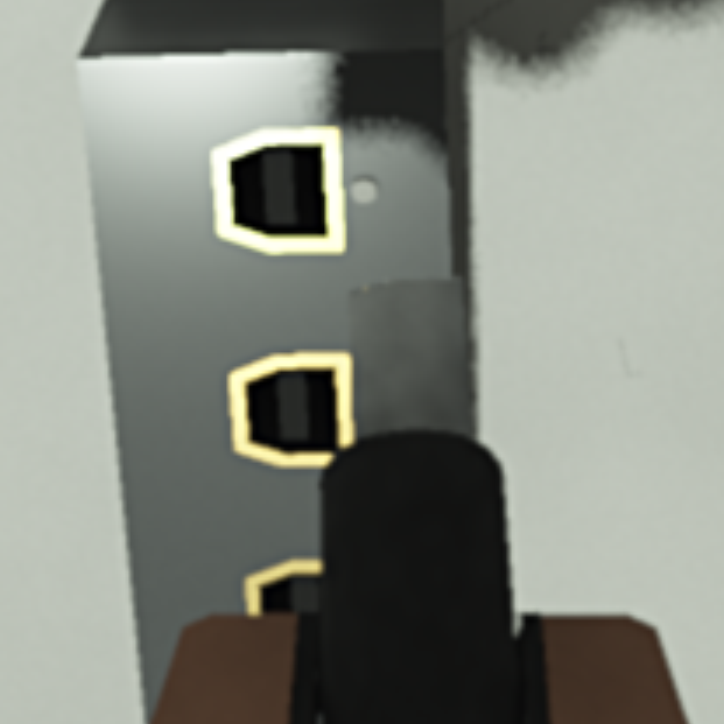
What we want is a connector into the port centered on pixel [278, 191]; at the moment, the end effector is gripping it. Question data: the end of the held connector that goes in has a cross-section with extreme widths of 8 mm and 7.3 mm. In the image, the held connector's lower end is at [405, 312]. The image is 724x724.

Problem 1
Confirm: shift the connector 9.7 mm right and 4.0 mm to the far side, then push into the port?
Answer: Not yet. That move goes the wrong way. Tilt the connector's rear end 5° left and 26° to the near side, pivoting on its tip. Move the connector 9.7 mm left and 4.0 mm to the far side. Then slide it straight in.
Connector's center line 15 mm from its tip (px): [413, 522]
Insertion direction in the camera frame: [0.00, -0.35, 0.93]
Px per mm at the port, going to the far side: 11.6
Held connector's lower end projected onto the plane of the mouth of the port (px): [408, 155]
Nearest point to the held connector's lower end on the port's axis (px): [252, 352]
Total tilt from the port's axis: 27°
